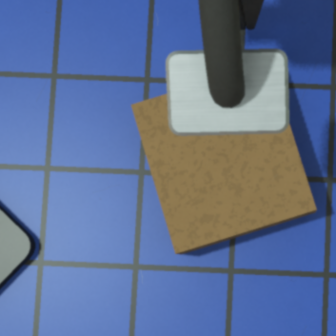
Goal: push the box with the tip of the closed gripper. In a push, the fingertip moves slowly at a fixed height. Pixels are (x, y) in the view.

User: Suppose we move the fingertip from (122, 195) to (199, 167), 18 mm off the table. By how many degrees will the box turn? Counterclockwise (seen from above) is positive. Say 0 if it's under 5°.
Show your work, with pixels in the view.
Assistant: In the view, it goes mostly right.
The center of mass is at (225, 159).
The push's line passes through the center of mass.
Pushing right, through the center of mass, slides it with almost no turn.
Answer: 0
